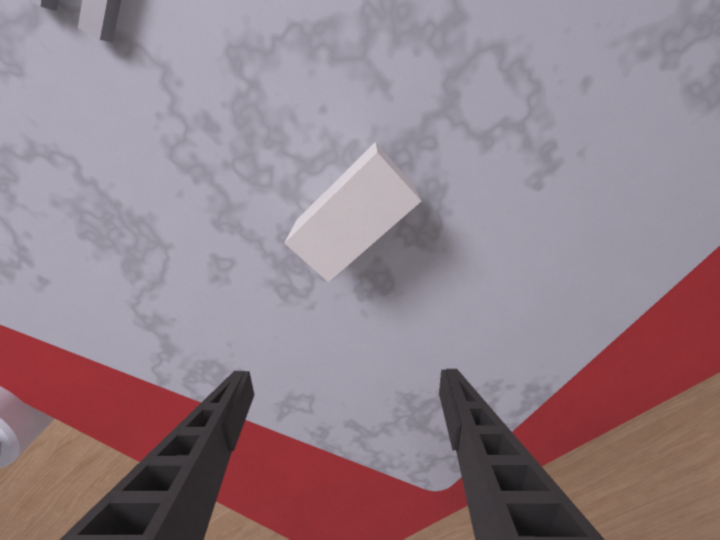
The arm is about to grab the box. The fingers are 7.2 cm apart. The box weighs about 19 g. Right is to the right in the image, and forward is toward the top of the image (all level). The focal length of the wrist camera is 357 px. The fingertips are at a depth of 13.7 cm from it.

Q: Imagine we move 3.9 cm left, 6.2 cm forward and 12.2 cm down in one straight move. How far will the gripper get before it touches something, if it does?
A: About 7.9 cm

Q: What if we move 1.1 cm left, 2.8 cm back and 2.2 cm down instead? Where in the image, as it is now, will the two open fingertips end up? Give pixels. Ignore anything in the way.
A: (251, 392) and (402, 391)

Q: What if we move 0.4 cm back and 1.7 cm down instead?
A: (265, 361) and (431, 359)

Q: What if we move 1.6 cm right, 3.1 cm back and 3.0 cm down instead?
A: (309, 386) and (453, 385)

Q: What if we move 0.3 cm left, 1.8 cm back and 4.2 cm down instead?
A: (275, 349) and (415, 348)

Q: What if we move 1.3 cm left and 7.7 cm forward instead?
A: (173, 181) and (422, 176)

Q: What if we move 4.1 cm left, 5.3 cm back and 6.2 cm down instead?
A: (226, 373) and (344, 372)

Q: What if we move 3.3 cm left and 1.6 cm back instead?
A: (177, 412) and (353, 411)

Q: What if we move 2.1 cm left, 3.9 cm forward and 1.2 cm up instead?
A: (156, 315) and (389, 312)
